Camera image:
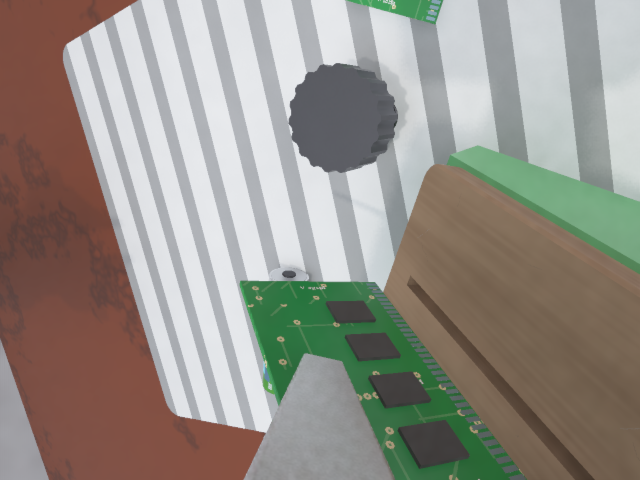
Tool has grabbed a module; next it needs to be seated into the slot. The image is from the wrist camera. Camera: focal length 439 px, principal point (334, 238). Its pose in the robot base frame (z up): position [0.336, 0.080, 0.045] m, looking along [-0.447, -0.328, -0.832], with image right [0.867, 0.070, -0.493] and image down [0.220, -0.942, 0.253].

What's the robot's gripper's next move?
It's lined up and straight, so push it straight in.
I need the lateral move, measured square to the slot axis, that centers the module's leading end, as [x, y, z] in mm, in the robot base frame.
[0.1, 0.8, -0.1]
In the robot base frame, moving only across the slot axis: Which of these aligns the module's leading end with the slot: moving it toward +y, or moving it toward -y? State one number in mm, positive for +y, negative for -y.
+0.8
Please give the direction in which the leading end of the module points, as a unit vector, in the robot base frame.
[0.60, -0.13, -0.79]
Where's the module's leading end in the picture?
(444, 375)
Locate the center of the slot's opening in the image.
(486, 368)
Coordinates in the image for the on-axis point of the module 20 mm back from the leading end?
(374, 382)
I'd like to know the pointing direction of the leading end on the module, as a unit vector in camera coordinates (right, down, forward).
[0.90, 0.05, 0.43]
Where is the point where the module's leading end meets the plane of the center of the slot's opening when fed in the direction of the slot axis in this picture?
(485, 370)
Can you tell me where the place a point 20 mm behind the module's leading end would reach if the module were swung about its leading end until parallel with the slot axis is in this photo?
(374, 382)
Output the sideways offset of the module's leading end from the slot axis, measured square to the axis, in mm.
0.9
